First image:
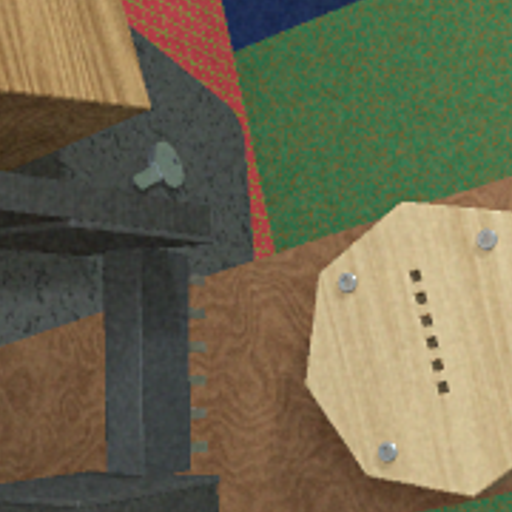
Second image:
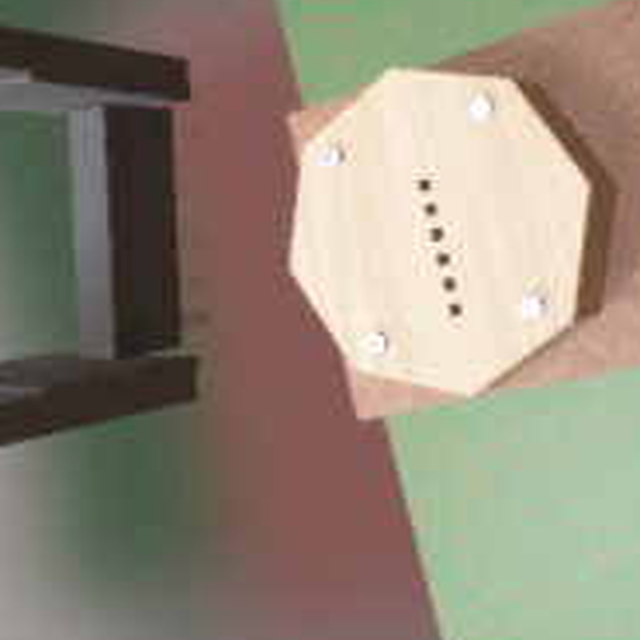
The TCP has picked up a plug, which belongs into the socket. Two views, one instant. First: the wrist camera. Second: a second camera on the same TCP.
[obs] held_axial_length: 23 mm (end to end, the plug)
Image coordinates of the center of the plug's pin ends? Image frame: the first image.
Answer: (201, 363)
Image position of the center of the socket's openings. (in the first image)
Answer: (428, 332)
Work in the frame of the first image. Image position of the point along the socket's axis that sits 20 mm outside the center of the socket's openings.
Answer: (395, 330)
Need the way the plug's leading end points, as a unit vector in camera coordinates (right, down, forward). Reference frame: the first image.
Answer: [0.44, 0.02, 0.90]
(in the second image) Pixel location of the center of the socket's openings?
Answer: (440, 246)
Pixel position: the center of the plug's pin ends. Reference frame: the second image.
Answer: (200, 225)
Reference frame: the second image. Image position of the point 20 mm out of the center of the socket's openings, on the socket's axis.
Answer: (394, 250)
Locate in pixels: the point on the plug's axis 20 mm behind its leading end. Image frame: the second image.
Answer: (105, 232)
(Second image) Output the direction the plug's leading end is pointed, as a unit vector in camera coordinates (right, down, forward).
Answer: [0.57, -0.04, 0.82]
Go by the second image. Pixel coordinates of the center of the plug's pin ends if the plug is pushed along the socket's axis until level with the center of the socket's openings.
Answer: (461, 214)
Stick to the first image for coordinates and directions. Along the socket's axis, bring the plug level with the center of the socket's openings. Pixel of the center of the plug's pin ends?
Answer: (409, 360)
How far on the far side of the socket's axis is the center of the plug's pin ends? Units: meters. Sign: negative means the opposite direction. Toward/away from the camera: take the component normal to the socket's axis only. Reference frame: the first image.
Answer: 0.004
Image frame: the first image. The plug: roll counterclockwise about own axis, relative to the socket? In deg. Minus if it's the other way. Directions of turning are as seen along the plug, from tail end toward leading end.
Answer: -13
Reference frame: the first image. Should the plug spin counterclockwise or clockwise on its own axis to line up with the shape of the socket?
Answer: counterclockwise
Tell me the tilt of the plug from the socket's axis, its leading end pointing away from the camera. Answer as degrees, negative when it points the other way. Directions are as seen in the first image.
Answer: 2
